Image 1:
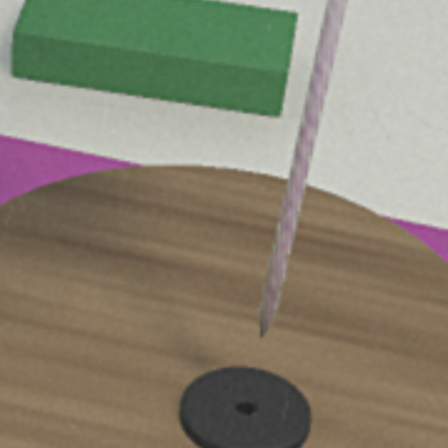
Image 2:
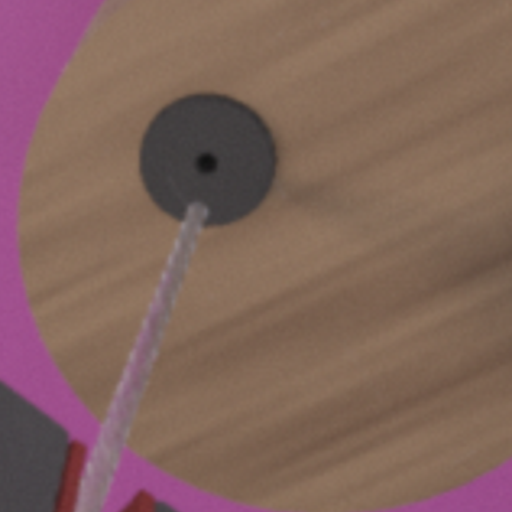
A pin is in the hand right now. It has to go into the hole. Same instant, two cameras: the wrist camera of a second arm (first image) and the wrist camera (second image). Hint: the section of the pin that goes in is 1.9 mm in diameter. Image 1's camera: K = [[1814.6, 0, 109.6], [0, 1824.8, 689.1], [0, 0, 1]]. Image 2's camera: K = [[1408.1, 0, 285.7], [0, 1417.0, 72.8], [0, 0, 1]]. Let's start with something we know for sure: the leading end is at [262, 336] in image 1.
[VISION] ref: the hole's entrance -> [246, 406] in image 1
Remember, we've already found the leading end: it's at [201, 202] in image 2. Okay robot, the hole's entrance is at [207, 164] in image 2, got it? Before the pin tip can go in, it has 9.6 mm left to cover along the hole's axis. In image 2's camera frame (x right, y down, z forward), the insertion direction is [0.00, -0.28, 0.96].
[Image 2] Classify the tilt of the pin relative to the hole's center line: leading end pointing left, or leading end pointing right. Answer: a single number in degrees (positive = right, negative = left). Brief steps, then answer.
Leading end at [201, 202]
50 mm back along its center line: [108, 448]
If it were straight, that would be at [157, 463]
The difference has a component of 49.9 px left
At about 14.33 px/mm, that's 49.9 / 14.33 = 3.5 mm
Its back end leans asin(3.5 / 50) = 4° that way, so its leading end points right
So: 4
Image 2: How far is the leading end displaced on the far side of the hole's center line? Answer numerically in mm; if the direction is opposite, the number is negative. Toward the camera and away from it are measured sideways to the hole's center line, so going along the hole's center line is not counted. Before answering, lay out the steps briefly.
Image 2: leading end at [201, 202], hole at [207, 164]
Image 1: leading end at [262, 336], hole at [246, 406]
Let g be the gap along the axis, d the offset away from image 2's camera, and s the offset to the right in image 2
s ≈ 0.1 mm
In image 2 it looks 3.9 mm out along the axis: 0.34 g + 0.94 d = 3.9
In image 1 it looks 7.8 mm out along the axis: 0.78 g + 0.46 d + 0.44 s = 7.8
Solving: g = 9.5 mm, d = 0.7 mm
So: 0.7
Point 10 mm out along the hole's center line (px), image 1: [258, 336]
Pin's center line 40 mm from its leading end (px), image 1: [335, 10]
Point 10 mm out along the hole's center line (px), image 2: [201, 197]
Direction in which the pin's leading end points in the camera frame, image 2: [0.07, -0.25, 0.96]
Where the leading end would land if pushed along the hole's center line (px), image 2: [206, 170]
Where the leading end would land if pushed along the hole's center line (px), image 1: [250, 404]
